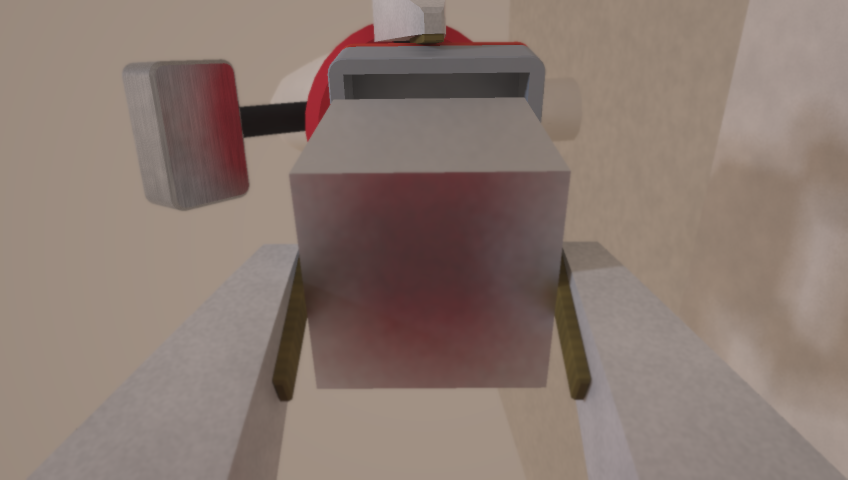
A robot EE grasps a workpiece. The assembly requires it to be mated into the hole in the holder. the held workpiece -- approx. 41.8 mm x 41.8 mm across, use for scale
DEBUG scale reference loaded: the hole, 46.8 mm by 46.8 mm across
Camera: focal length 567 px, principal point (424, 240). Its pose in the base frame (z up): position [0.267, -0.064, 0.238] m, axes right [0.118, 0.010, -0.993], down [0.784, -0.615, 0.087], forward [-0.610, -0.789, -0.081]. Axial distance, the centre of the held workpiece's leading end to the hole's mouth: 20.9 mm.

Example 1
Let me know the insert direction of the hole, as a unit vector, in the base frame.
[-0.90, -0.41, -0.12]

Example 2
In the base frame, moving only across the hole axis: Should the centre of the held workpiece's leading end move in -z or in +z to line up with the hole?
-z

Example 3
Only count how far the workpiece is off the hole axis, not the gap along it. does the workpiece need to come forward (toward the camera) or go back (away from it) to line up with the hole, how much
back, 1 mm

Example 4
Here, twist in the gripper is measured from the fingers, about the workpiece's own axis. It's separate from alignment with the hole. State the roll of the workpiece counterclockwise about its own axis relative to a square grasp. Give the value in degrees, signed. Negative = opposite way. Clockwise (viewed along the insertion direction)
0

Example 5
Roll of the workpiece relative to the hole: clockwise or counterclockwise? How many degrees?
0°

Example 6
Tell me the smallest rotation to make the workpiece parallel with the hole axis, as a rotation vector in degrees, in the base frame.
[0, 0, 0]

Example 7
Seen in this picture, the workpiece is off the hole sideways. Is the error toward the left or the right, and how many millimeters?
Toward the left, 2 mm

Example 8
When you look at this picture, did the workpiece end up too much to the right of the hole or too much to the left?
left

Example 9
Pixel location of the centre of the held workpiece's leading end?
(429, 187)

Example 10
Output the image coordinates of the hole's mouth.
(436, 162)

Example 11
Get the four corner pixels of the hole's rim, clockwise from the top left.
(343, 74), (529, 72), (517, 238), (355, 239)

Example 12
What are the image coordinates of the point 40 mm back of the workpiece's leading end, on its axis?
(430, 274)

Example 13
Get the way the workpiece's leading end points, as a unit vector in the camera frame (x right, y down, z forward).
[0.00, -0.46, 0.89]

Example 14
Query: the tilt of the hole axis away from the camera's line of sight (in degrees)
20°

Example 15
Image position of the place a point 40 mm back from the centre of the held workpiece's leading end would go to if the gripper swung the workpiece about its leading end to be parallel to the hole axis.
(430, 274)

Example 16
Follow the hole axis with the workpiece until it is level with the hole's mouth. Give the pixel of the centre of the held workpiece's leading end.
(429, 157)

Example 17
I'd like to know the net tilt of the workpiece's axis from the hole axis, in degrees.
0°
